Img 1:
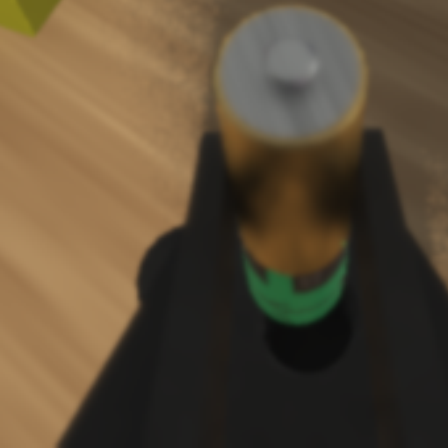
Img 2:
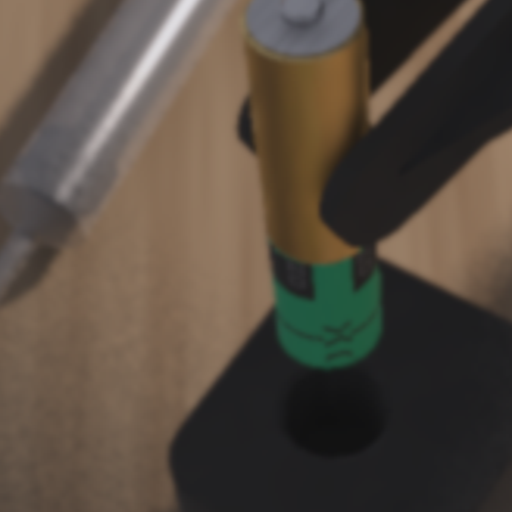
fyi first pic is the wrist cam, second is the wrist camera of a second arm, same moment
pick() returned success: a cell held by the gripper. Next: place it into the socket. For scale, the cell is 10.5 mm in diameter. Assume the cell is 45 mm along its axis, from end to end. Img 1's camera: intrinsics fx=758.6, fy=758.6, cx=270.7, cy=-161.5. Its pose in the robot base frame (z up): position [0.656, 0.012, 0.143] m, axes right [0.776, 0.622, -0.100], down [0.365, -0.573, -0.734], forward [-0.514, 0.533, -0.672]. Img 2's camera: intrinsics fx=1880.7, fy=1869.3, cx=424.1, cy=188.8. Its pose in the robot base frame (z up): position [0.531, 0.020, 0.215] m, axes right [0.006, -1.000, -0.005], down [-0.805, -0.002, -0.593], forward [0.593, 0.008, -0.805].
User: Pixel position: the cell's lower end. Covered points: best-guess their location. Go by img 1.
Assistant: (295, 268)
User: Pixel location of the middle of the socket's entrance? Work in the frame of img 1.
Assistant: (306, 315)
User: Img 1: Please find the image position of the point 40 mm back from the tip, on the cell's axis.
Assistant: (291, 96)
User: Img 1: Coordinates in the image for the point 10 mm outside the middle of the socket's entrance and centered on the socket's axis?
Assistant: (300, 288)
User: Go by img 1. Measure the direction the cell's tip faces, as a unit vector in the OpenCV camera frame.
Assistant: [0.03, 0.71, 0.71]
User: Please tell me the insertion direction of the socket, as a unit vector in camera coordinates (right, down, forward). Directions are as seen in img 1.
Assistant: [0.10, 0.73, 0.67]
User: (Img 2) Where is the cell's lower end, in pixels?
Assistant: (329, 327)
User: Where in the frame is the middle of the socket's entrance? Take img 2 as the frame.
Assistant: (335, 408)
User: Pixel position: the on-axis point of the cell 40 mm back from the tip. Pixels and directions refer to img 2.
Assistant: (305, 48)
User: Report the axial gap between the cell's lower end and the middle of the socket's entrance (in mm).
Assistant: 16.5 mm
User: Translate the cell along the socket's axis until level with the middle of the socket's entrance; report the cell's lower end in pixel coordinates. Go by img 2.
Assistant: (336, 408)
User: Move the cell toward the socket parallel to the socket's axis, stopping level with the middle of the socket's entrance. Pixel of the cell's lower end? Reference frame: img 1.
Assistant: (306, 316)
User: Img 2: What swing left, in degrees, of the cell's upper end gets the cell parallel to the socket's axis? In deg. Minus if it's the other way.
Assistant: 0
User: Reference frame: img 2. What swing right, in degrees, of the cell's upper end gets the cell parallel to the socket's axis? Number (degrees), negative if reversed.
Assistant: 0
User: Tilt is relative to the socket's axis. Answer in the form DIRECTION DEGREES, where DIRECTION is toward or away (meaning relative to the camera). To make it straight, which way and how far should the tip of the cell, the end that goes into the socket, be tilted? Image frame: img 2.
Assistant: away 5
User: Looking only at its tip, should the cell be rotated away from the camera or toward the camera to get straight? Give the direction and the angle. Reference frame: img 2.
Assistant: Away from the camera, 5°
